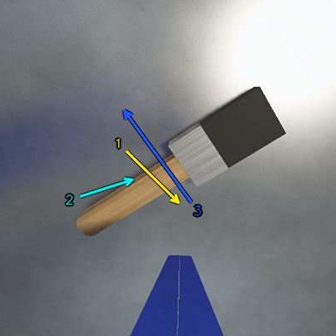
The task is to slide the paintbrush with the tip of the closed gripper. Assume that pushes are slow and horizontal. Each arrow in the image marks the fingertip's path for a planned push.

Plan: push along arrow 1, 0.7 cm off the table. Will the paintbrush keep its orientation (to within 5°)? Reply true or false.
false
